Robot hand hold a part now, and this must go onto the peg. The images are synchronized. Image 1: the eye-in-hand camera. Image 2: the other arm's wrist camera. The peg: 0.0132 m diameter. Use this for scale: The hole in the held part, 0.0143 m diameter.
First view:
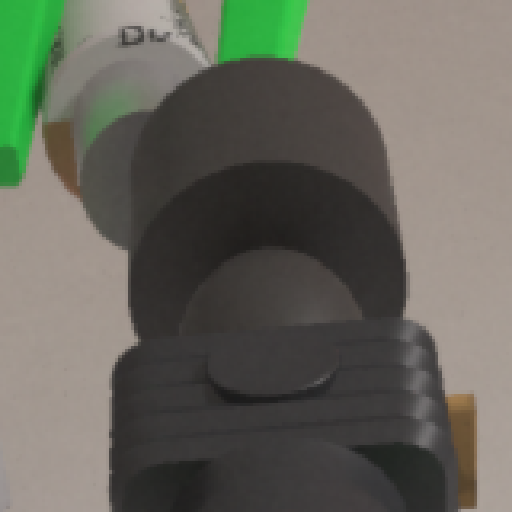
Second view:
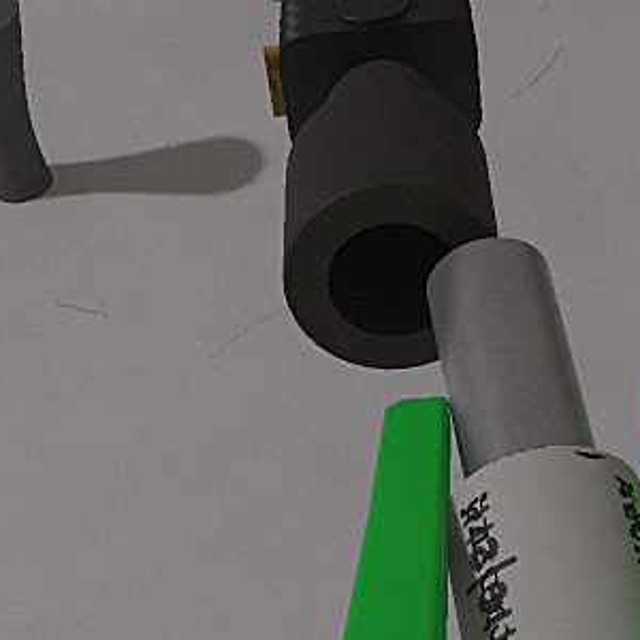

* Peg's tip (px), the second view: [487, 283]

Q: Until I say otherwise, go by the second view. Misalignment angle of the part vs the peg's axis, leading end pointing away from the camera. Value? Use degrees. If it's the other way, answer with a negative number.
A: -13
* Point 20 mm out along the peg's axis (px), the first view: [163, 230]
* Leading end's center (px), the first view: [259, 181]
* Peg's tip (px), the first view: [150, 183]
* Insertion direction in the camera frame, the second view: [0.13, 0.82, -0.56]

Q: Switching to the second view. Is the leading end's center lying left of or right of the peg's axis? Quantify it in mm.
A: Left, 9.8 mm

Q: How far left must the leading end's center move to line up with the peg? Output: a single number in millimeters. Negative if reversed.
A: -9.8
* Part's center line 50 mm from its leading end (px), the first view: [281, 468]
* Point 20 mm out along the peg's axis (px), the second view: [458, 156]
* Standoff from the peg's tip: 2.9 mm
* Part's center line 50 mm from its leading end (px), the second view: [380, 69]

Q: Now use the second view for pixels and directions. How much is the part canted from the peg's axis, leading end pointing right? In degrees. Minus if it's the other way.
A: -3
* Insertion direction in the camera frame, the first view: [-0.05, -0.46, 0.89]
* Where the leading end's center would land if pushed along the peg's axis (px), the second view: [397, 300]
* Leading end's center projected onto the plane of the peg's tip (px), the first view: [256, 174]
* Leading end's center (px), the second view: [393, 281]

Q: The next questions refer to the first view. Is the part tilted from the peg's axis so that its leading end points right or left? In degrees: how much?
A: Right, 3 degrees

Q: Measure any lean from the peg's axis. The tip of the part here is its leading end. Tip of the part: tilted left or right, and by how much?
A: Right by 3°
